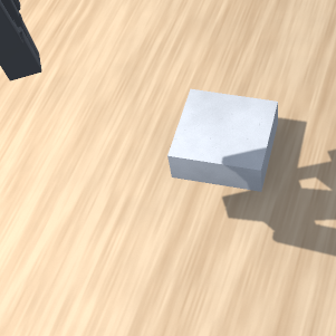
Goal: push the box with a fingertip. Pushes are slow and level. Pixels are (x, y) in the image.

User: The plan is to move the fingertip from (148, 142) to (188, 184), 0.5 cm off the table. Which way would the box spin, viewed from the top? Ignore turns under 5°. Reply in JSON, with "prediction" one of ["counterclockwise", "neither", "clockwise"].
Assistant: {"prediction": "counterclockwise"}
